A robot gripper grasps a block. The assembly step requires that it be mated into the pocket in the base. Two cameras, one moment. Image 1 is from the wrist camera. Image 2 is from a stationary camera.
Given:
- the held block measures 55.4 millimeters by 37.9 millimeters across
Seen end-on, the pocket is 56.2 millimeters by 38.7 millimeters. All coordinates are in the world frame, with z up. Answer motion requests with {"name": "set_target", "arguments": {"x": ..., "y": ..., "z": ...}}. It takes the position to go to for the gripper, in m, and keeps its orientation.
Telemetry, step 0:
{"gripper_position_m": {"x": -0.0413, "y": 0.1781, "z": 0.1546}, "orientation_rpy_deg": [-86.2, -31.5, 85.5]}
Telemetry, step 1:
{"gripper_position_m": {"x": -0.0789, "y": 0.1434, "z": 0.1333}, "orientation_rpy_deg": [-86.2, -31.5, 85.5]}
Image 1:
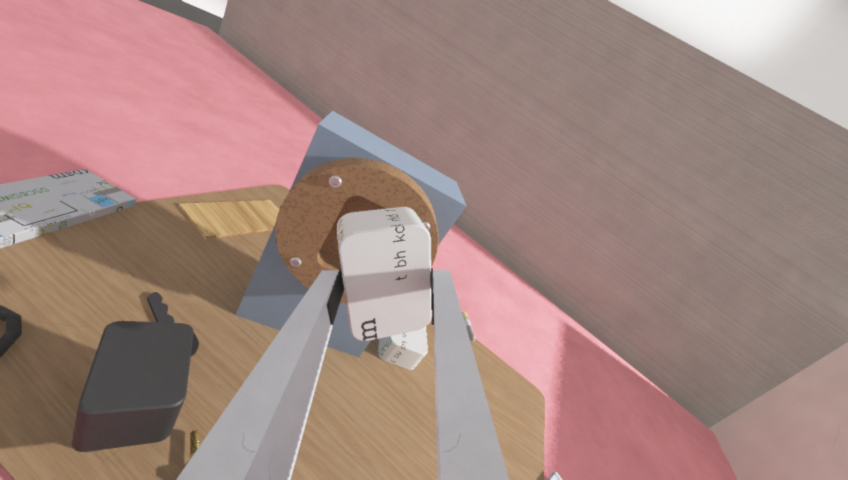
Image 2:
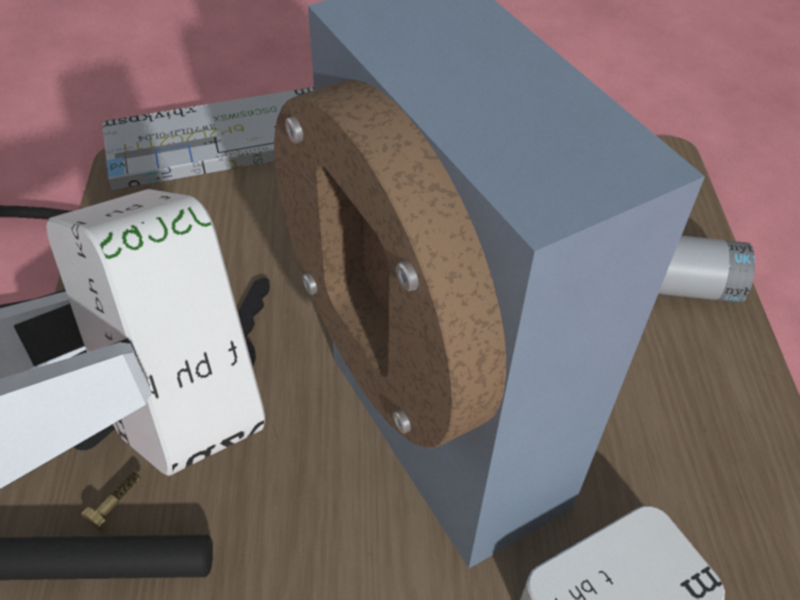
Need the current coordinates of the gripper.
{"x": -0.0789, "y": 0.1434, "z": 0.1333}
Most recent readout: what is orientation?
[-86.2, -31.5, 85.5]
